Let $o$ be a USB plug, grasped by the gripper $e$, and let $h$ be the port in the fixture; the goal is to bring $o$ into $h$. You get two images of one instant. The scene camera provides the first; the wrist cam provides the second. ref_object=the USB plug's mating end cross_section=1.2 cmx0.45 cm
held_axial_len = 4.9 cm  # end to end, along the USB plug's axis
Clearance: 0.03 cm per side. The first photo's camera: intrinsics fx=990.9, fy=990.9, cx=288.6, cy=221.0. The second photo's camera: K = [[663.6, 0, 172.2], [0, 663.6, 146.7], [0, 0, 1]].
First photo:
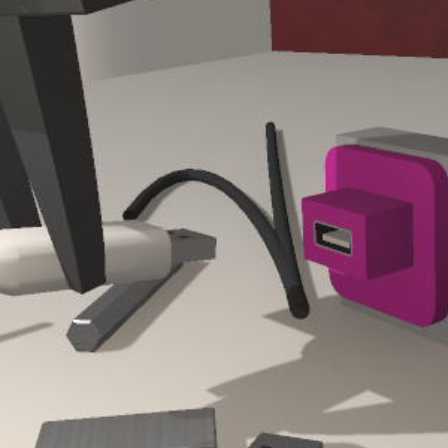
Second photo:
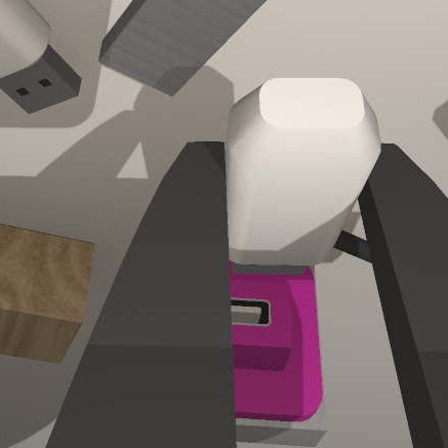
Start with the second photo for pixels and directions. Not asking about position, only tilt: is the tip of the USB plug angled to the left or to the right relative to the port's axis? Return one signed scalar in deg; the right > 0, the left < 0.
0
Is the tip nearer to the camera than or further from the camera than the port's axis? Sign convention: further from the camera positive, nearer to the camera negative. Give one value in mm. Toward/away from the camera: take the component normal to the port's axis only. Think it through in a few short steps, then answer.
The second photo: tip at (267, 261), port at (239, 311)
The first photo: tip at (200, 243), port at (332, 238)
Let g be the gap along the axis, d the offset away from the second photo's camera, and s the offset to the right in the second photo
s ≈ 3.0 mm
In the second photo it looks 9.2 mm out along the axis: 0.41 g + 0.91 d - 0.02 s = 9.2
In the first photo it looks 26.8 mm out along the axis: 0.8 g + 0.34 d + 0.5 s = 26.8
Solving: g = 33.8 mm, d = -5.0 mm
Final answer: -5.0
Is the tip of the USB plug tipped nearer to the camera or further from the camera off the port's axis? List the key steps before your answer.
Tip at (267, 261)
30 mm back along its center line: (288, 183)
If it were straight, that would be at (294, 157)
The difference has a component of 25.9 px nearer to the camera
At about 5.97 px/mm, that's 25.9 / 5.97 = 4.3 mm
Its tail end leans asin(4.3 / 30) = 8° that way, so its tip points further from the camera
Final answer: further
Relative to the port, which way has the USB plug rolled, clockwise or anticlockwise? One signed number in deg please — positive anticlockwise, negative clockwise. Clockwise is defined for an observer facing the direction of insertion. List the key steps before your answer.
Across its tip, its midline runs from (232, 261) to (302, 262)
Matched to the port, that would run from (232, 260) to (302, 263)
So it's rolled about 2° anticlockwise
Final answer: 2
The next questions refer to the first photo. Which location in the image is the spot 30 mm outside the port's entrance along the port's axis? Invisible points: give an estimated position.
(222, 267)
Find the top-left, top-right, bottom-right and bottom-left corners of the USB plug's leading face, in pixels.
(184, 228), (217, 237), (216, 259), (183, 249)
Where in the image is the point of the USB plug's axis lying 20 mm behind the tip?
(114, 251)
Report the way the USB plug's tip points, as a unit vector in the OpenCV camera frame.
[0.78, -0.07, 0.63]
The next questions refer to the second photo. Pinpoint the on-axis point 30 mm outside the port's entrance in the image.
(254, 242)
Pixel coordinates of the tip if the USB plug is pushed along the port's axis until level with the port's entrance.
(247, 338)
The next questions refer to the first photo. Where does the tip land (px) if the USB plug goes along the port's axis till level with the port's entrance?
(327, 211)
